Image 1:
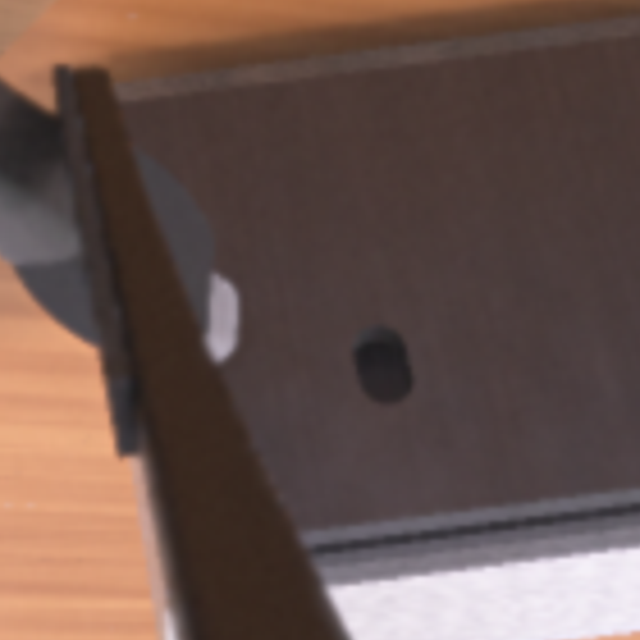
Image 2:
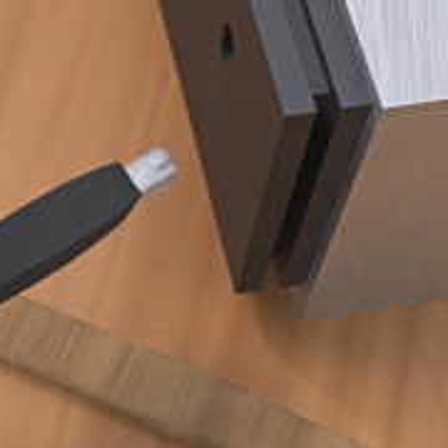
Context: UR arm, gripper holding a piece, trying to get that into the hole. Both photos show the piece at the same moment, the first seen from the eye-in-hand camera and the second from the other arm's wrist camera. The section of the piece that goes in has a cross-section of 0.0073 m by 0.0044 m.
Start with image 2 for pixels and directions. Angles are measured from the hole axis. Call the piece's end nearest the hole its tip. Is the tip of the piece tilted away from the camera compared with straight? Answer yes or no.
yes
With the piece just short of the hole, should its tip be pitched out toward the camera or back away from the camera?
Out toward the camera
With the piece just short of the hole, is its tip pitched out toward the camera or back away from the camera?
Back away from the camera
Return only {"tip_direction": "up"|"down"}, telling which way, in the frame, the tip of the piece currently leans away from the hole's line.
{"tip_direction": "up"}
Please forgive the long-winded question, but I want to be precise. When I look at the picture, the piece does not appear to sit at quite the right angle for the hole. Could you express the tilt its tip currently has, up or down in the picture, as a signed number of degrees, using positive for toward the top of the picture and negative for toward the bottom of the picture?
+20°
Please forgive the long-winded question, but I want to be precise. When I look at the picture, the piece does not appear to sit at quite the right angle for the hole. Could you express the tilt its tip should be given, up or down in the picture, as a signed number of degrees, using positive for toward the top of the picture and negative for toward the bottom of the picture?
-20°
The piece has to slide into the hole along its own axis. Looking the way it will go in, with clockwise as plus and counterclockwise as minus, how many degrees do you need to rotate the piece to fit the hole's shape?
-14°
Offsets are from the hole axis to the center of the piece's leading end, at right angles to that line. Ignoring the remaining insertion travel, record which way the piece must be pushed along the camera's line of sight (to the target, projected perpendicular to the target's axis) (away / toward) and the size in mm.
Away, 7.4 mm
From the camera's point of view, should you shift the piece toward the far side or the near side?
The far side
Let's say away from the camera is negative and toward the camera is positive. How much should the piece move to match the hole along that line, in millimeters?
-7.4 mm
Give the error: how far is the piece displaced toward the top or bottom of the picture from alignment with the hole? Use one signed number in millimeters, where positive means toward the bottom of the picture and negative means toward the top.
+13.5 mm
